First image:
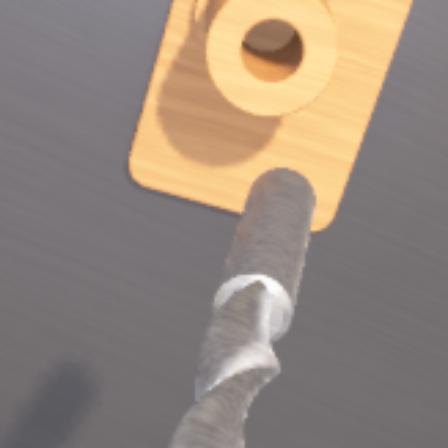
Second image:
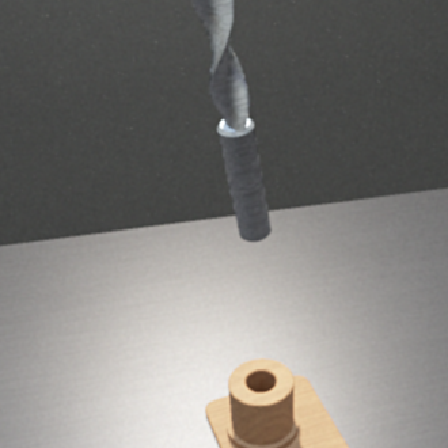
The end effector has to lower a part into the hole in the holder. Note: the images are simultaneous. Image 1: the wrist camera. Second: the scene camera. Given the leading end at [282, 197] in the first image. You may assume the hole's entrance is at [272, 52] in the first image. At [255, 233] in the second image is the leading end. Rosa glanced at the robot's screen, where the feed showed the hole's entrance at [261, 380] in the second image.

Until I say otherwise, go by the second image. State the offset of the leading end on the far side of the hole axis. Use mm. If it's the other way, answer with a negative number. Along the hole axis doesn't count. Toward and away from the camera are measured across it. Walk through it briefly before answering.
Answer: The second image: leading end at [255, 233], hole at [261, 380]
The first image: leading end at [282, 197], hole at [272, 52]
Let g be the gap along the axis, d the offset away from the second image's camera, and s the offset to the right in the second image
s ≈ 0.2 mm
In the second image it looks 46.7 mm out along the axis: 0.7 g + 0.72 d = 46.7
In the first image it looks 21.1 mm out along the axis: 0.27 g - 0.67 d + 0.69 s = 21.1
Solving: g = 69.9 mm, d = -3.1 mm
Final answer: -3.1
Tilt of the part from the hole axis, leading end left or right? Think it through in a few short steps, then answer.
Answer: Leading end at [255, 233]
50 mm back along its center line: [228, 90]
If it were straight, that would be at [249, 81]
The difference has a component of 20.7 px left
At about 3.71 px/mm, that's 20.7 / 3.71 = 5.6 mm
Its rear end leans asin(5.6 / 50) = 6° that way, so its leading end points right
Final answer: Right
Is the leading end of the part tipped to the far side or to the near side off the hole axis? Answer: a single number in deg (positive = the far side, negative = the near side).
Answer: 6
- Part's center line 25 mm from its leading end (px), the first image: [264, 266]
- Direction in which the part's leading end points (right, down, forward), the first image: [0.15, -0.53, 0.83]
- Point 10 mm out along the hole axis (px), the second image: [260, 362]
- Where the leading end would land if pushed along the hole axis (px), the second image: [261, 386]
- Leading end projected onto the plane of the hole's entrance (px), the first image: [263, 65]
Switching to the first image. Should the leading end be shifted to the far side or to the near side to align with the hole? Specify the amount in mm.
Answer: 2.2 mm to the near side
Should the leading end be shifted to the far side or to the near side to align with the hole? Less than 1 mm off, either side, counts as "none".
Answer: Near side
